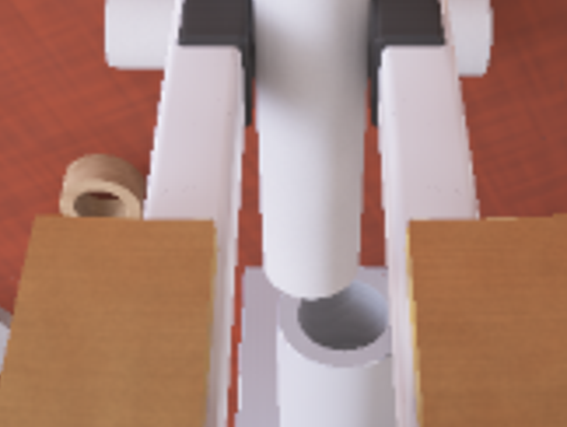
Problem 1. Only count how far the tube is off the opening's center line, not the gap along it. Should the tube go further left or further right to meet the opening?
right
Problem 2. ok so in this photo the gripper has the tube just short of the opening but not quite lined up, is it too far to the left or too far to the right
too far to the left
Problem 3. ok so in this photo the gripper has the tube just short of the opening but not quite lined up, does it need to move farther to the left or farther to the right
farther to the right
